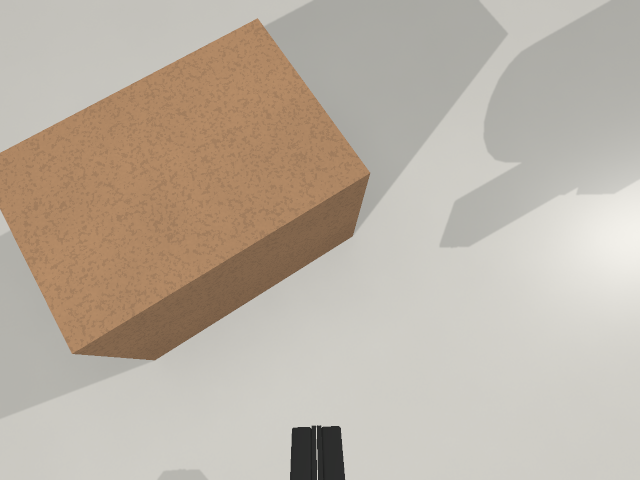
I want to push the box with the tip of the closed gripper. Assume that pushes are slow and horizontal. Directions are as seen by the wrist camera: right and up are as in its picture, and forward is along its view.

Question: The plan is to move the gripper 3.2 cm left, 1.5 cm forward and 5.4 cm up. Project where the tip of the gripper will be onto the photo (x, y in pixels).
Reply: [209, 235]

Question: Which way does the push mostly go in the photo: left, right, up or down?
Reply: up

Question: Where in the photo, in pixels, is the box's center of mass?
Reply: [201, 207]

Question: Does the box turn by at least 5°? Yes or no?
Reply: No

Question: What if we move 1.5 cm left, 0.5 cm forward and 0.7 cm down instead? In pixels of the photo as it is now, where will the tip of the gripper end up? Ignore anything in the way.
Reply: [260, 459]

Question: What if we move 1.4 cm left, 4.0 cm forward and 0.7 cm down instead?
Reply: [276, 412]

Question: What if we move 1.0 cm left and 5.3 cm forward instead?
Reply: [291, 381]
